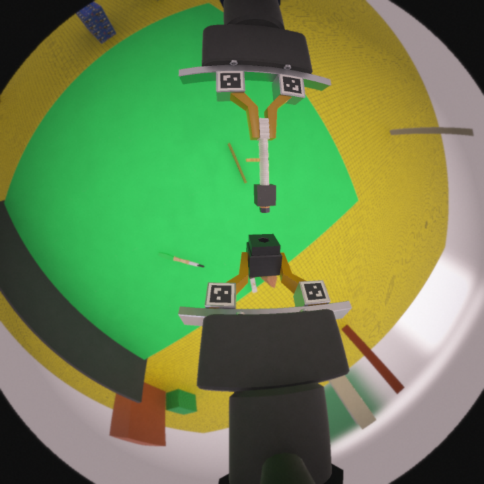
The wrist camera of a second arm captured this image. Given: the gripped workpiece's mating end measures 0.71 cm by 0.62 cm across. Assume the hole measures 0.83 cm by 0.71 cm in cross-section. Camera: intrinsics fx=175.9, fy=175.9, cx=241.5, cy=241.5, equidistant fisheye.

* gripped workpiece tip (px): (264, 212)
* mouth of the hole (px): (263, 239)
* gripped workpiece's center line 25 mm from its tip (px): (264, 174)
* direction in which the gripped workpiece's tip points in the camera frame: [0.04, 0.92, 0.39]
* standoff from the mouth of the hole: 19.9 mm
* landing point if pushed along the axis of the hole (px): (263, 239)
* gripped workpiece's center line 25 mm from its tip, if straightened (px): (265, 174)
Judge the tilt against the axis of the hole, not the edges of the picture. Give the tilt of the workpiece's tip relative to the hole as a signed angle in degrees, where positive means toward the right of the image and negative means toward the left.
+2°
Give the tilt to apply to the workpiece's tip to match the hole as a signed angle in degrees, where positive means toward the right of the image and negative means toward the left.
-2°
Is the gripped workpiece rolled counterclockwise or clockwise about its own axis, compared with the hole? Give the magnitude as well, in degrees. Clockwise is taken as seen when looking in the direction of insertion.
Can't tell exactly from this view: somewhere between 29° clockwise and 15° counterclockwise. I'd look again from closer, or from another side.
